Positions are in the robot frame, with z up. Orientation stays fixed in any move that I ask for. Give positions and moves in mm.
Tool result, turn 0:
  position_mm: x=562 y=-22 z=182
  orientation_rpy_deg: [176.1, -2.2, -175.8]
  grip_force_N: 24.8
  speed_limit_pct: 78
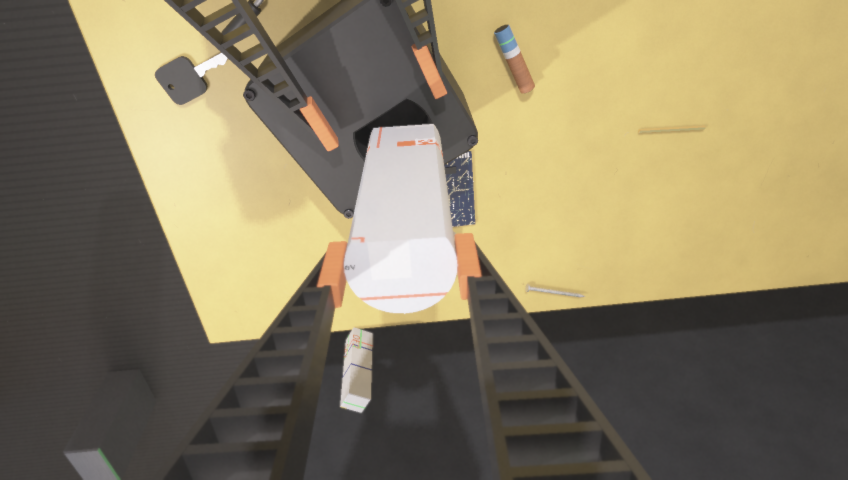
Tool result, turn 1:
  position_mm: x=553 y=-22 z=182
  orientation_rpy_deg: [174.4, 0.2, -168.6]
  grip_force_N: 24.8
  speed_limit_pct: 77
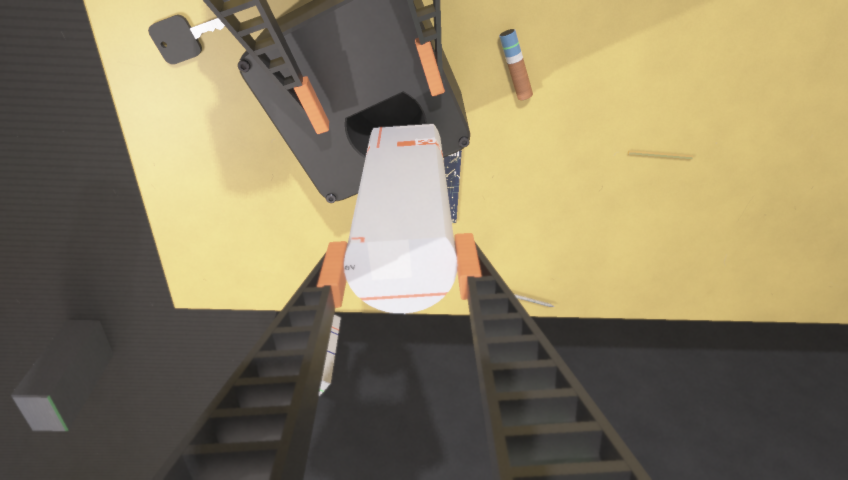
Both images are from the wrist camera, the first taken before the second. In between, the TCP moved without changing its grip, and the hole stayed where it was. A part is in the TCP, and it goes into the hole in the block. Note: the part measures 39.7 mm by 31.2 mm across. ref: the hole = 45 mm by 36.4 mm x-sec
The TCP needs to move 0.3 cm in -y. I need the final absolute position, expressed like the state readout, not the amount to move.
x=553 y=-25 z=182
